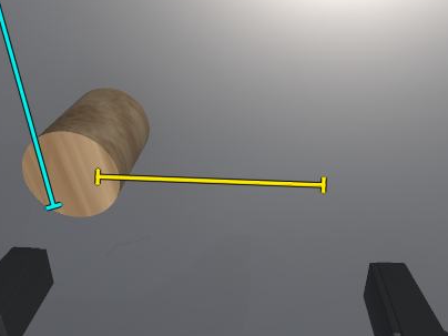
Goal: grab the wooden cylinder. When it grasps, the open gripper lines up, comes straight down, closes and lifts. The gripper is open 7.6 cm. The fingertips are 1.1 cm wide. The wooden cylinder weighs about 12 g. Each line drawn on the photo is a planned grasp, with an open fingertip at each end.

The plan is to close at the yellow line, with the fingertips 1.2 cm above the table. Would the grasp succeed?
No.
